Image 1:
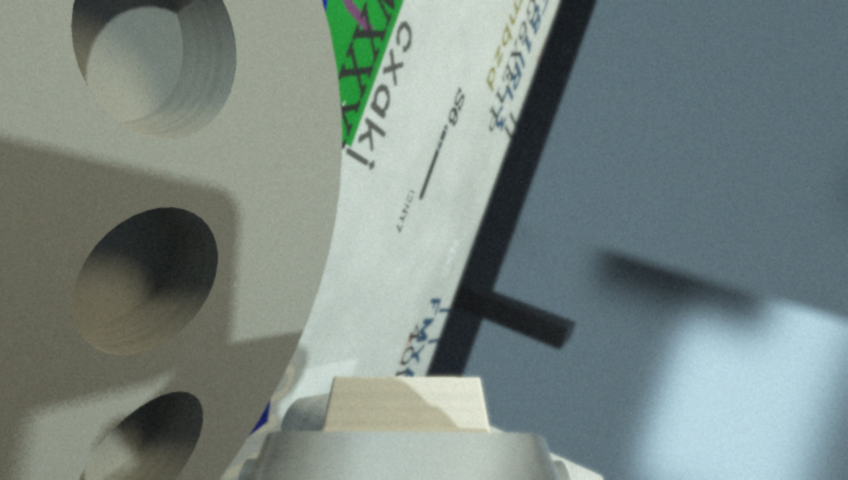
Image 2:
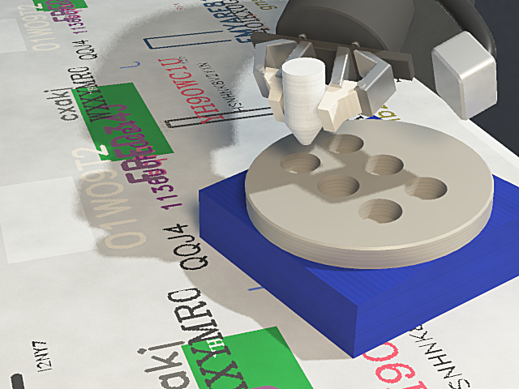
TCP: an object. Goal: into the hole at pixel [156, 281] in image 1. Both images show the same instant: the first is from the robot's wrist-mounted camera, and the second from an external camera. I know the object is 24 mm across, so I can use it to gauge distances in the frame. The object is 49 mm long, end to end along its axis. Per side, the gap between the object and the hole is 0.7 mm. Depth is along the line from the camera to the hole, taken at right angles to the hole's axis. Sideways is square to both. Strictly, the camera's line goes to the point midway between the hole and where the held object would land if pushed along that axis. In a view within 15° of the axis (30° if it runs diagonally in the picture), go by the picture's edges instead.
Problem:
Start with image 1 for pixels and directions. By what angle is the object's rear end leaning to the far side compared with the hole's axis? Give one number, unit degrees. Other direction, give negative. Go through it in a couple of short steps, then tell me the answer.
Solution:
Tip at (292, 415)
10 mm back along its center line: (341, 440)
If it were straight, that would be at (341, 440)
The difference has a component of 0.0 px to the near side
At about 1.88 px/mm, that's 0.0 / 1.88 = 0.0 mm
Its rear end leans asin(0.0 / 10) = 0° that way
=> 0
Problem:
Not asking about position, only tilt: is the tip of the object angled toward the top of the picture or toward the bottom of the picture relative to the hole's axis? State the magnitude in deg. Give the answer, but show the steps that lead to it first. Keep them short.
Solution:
Tip at (292, 415)
10 mm back along its center line: (341, 440)
If it were straight, that would be at (341, 440)
The difference has a component of 0.0 px toward the top of the picture
At about 6.62 px/mm, that's 0.0 / 6.62 = 0.0 mm
Its rear end leans asin(0.0 / 10) = 0° that way
=> 0°
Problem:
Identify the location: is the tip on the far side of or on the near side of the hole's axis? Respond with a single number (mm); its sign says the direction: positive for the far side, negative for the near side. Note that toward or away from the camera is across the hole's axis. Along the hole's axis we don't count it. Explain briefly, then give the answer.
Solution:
Image 1: tip at (292, 415), hole at (156, 281)
Image 2: tip at (306, 142), hole at (338, 185)
Let g be the gap along the axis, d the offset away from image 1's camera, and s the offset downward in image 1
s ≈ 9.4 mm
In image 1 it looks 30.0 mm out along the axis: 0.7 g + 0.71 d - 0.06 s = 30.0
In image 2 it looks -18.6 mm across the axis (right is positive): -1.0 d = -18.6
Solving: g = 24.8 mm, d = 18.6 mm
=> 18.6
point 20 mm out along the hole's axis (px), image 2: (337, 156)
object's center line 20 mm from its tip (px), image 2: (304, 112)
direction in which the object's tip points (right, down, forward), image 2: [0.06, 0.84, 0.53]
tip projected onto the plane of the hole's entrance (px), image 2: (307, 177)
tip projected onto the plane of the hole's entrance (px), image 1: (190, 361)
